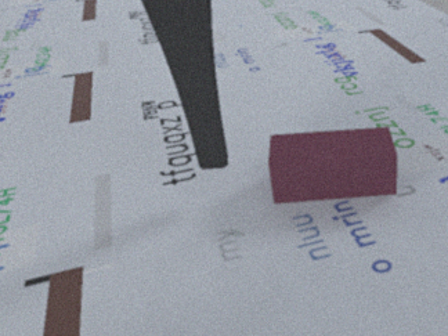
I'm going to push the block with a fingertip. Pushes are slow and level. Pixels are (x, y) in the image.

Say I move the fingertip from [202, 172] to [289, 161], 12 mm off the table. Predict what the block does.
It slides along with almost no turn.
